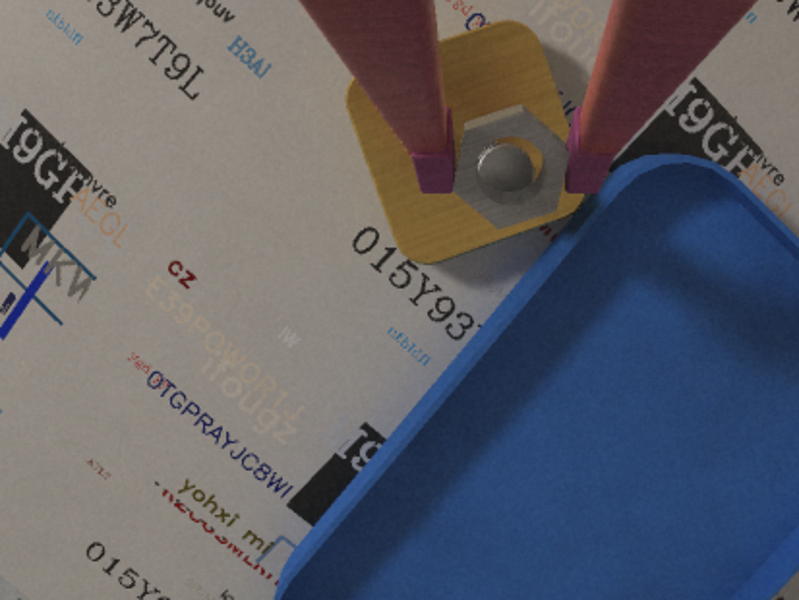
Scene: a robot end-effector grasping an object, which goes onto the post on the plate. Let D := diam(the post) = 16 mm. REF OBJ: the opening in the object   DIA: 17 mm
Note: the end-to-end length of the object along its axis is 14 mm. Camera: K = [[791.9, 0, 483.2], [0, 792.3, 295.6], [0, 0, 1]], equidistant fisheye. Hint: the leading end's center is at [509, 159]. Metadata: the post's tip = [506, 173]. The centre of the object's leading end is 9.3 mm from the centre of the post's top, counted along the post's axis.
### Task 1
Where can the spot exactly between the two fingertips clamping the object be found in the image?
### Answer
[509, 170]
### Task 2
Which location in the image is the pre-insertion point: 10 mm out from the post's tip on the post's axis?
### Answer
[510, 175]
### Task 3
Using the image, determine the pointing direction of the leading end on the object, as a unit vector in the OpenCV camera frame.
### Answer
[0.00, -0.37, 0.93]
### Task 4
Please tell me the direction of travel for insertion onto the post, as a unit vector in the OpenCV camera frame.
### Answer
[-0.08, -0.20, 0.98]
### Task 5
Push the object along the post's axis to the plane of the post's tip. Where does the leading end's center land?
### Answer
[505, 158]
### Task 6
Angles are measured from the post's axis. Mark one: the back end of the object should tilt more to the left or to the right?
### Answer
right
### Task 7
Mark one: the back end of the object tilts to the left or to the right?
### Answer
left
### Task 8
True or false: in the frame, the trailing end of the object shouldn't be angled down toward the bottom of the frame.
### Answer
True
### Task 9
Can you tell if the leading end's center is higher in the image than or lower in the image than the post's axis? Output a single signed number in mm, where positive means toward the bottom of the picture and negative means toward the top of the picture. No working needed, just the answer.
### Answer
-4
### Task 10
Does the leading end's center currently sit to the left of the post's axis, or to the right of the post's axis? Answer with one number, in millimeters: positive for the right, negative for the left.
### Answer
0
